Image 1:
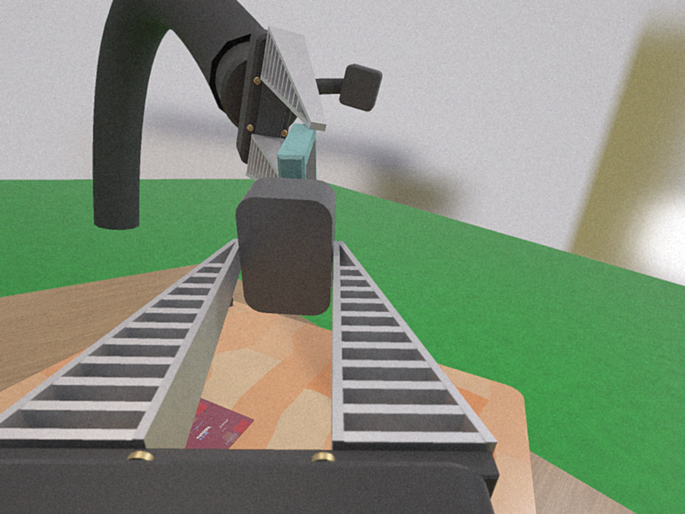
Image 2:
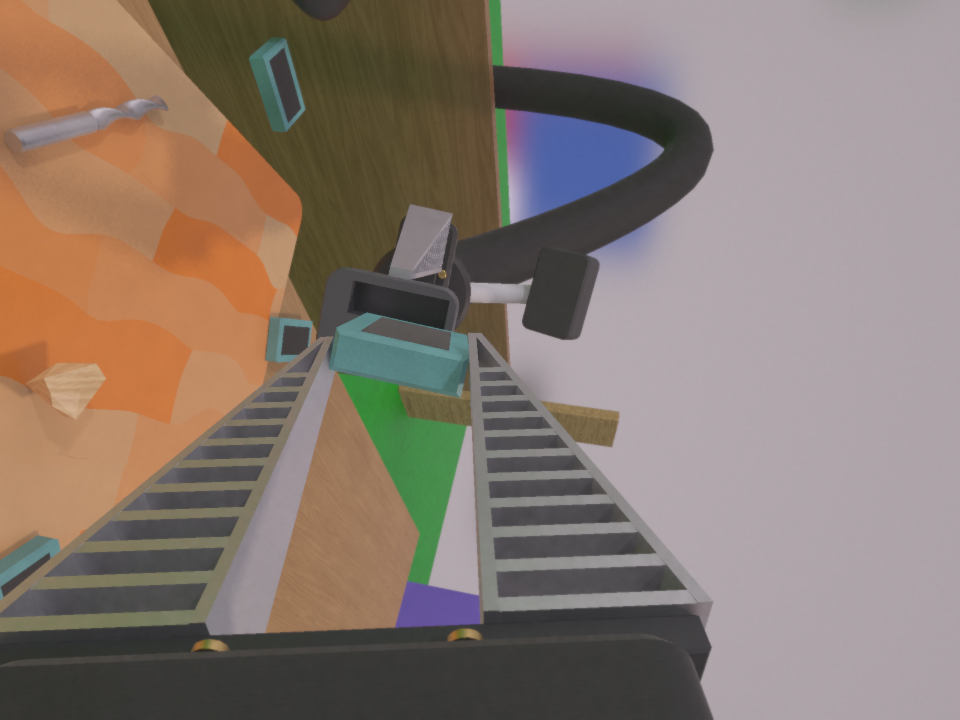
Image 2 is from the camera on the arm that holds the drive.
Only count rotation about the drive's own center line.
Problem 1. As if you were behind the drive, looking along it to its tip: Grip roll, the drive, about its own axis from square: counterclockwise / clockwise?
clockwise
